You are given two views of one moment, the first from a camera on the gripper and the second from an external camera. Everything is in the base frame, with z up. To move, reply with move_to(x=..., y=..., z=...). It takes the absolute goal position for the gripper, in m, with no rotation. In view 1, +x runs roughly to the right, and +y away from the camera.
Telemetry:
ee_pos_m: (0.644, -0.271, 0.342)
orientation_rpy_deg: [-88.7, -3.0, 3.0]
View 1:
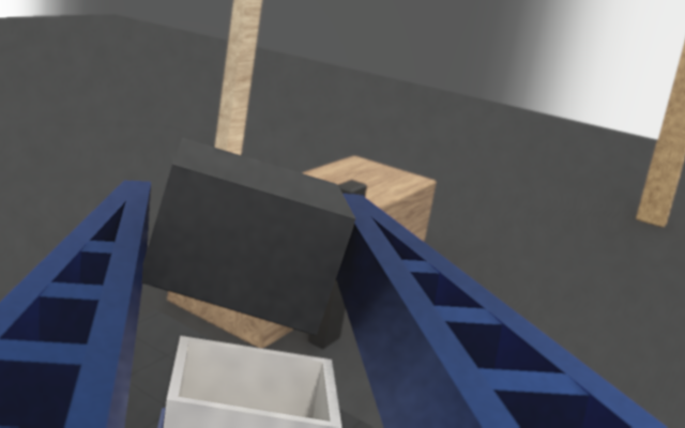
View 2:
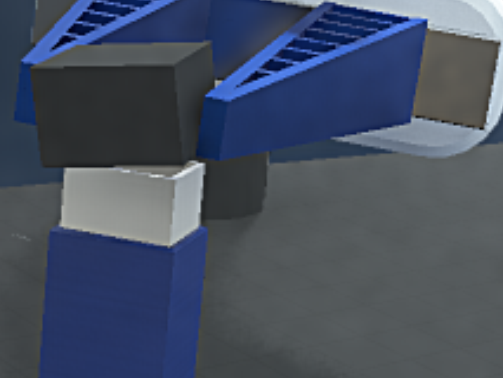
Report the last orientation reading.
[-88.7, -3.0, 3.0]
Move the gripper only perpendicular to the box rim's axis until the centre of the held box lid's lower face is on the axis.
move_to(x=0.648, y=-0.286, z=0.342)
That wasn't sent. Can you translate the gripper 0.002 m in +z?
move_to(x=0.644, y=-0.271, z=0.344)
